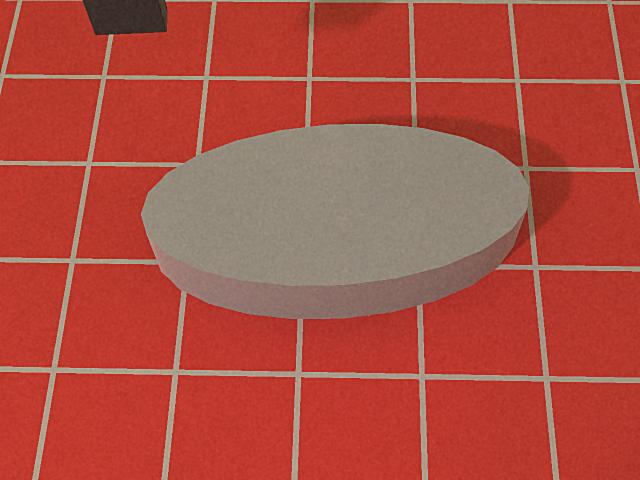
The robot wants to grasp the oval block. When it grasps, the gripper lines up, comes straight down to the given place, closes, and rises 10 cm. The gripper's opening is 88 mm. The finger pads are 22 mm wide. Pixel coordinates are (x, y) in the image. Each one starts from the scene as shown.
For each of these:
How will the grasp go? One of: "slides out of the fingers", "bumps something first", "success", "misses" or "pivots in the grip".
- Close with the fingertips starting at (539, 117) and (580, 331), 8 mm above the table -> misses
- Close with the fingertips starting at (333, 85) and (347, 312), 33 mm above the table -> misses
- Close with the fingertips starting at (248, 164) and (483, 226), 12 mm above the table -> bumps something first
